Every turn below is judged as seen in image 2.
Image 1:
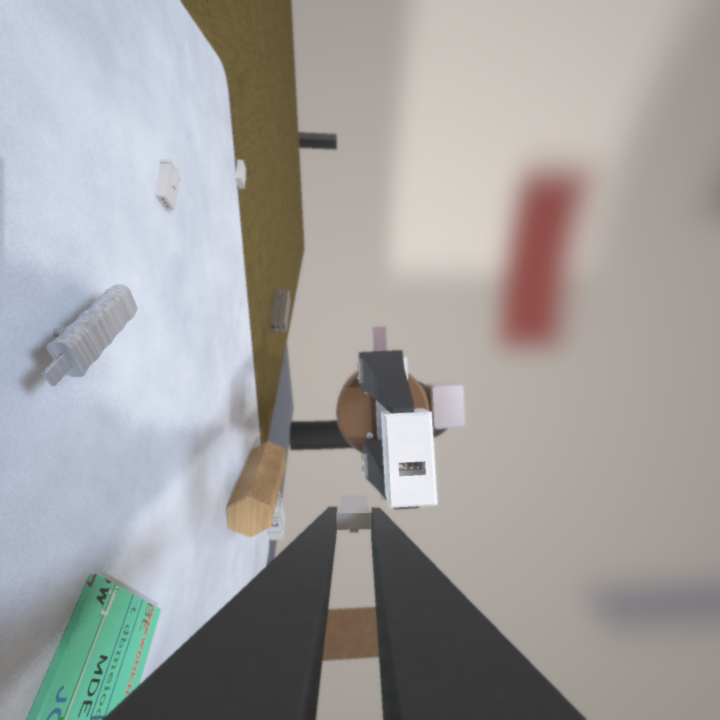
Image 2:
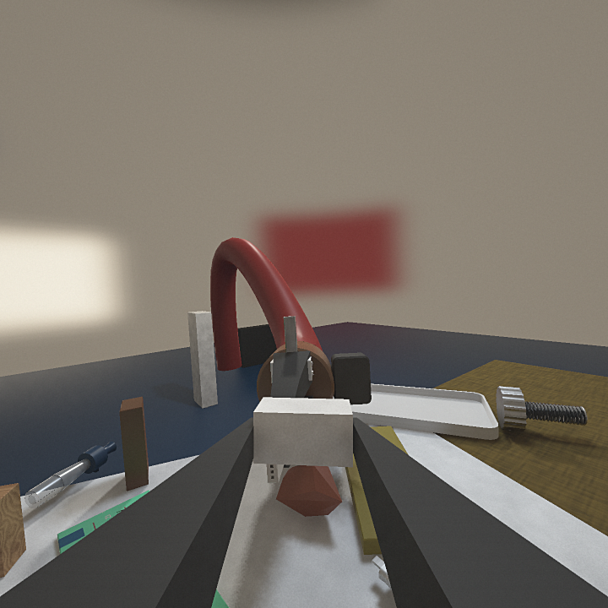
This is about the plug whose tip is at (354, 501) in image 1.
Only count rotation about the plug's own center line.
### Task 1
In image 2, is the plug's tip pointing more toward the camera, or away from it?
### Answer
toward
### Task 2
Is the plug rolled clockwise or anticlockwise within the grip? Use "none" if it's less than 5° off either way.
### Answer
none
